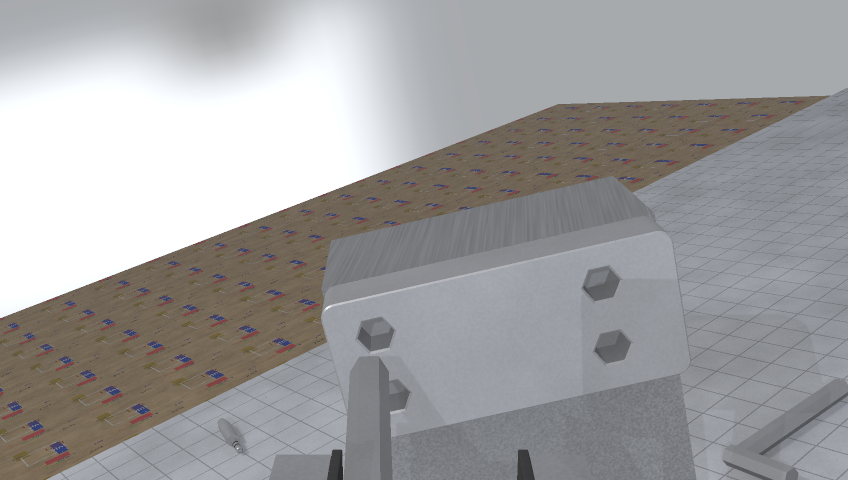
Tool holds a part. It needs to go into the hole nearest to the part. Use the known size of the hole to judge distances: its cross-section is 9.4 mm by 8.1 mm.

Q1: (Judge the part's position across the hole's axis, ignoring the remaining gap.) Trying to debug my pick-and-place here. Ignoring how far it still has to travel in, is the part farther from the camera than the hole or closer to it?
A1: Farther
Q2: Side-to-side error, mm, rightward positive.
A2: -1.3 mm
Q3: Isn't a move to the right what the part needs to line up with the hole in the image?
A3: Yes
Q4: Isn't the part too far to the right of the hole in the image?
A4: No
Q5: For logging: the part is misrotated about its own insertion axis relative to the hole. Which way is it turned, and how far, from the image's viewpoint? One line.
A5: clockwise 12.8 degrees
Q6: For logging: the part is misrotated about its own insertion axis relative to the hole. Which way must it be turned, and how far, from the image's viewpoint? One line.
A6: counterclockwise 12.8 degrees
